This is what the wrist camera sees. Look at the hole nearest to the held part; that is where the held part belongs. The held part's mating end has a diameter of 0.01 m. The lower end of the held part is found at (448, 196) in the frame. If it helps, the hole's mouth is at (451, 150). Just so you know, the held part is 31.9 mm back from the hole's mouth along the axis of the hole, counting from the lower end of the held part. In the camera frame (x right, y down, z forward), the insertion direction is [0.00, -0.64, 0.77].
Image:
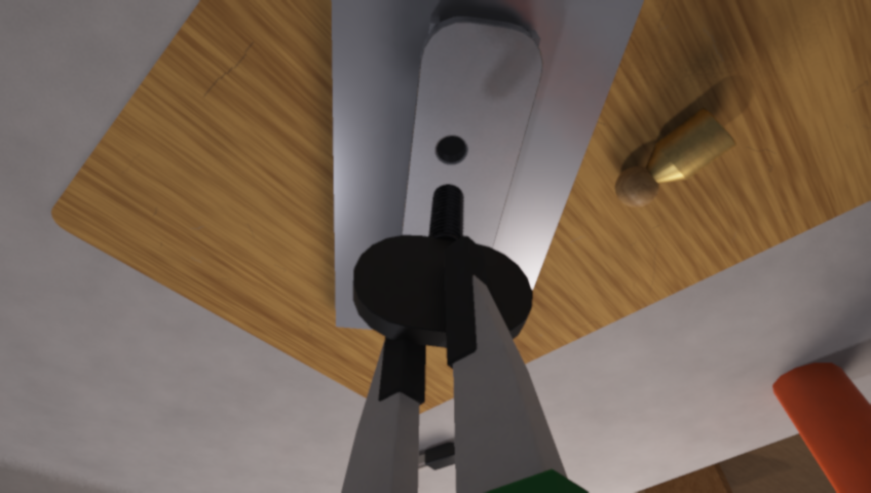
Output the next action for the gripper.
Swing the held part's back end 3 degrees to the right, pivoting on its leading end. Shift the held part 1.8 mm to the right and 1.1 mm away from the viewer. Then guide it straight in.
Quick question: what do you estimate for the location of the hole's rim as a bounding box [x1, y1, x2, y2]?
[436, 136, 466, 163]
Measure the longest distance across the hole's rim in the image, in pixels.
30 px
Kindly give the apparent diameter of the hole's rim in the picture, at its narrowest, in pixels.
27 px
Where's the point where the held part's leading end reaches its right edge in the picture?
(463, 195)
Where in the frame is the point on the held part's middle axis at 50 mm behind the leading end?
(440, 323)
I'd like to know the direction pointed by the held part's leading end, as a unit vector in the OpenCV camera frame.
[0.06, -0.67, 0.74]
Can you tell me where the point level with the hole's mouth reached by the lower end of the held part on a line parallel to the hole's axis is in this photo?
(446, 147)
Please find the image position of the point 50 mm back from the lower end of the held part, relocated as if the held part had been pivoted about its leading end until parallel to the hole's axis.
(453, 318)
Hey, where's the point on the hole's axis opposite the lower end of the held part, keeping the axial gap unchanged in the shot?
(454, 198)
